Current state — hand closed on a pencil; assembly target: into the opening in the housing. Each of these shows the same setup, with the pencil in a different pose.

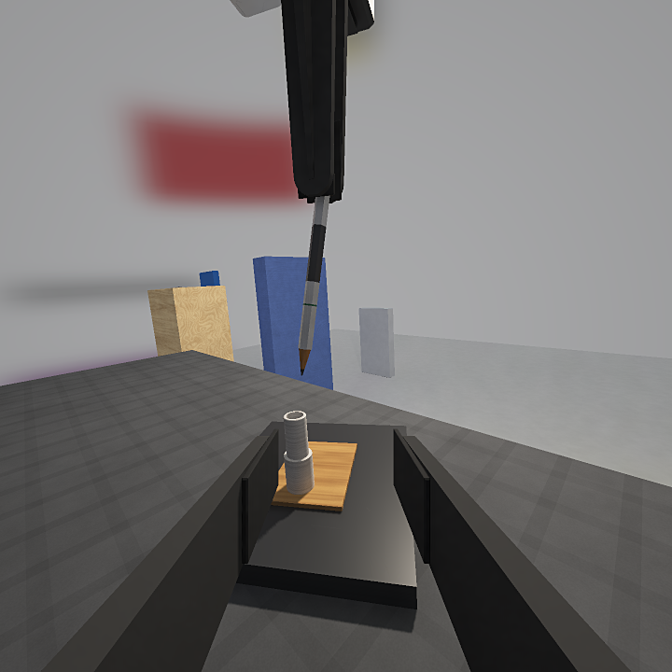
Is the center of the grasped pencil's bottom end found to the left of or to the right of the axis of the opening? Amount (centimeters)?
0.64 cm right

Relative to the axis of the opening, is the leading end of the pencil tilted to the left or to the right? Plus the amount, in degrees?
11 deg left

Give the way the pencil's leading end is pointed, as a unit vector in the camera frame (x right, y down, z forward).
[-0.12, 0.99, 0.05]

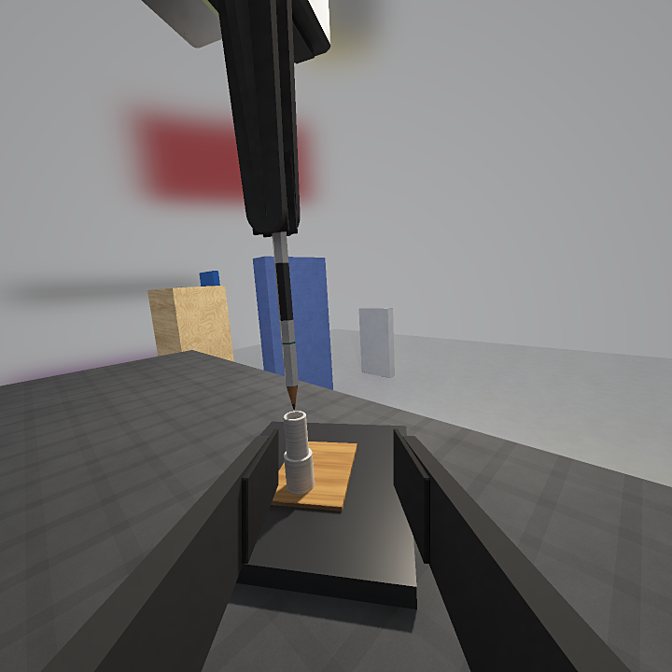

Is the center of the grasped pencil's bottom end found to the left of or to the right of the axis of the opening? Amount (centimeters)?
0.00 cm

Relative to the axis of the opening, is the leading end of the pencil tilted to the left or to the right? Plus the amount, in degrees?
0 deg

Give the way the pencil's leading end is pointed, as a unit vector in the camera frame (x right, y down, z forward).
[0.06, 0.98, 0.17]

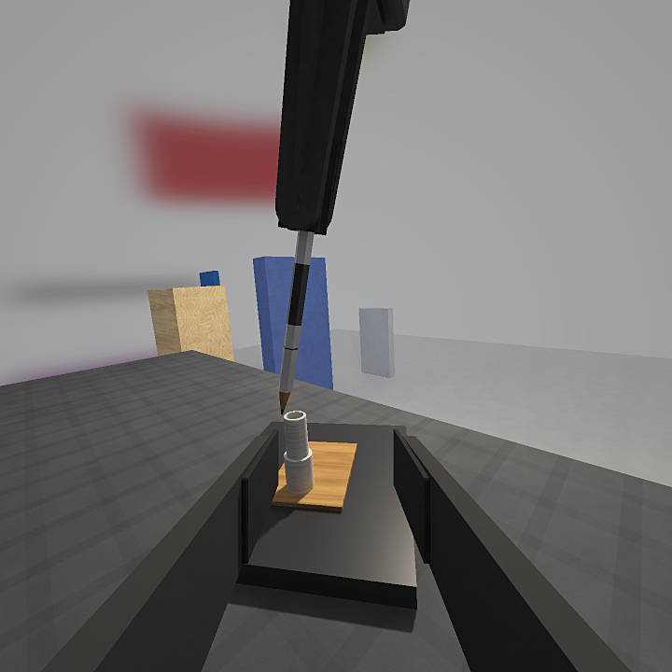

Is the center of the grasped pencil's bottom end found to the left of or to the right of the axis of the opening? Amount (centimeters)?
0.77 cm left

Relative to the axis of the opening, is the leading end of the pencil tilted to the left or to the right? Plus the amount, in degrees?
12 deg left

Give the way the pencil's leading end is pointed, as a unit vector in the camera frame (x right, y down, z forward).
[-0.16, 0.96, 0.25]
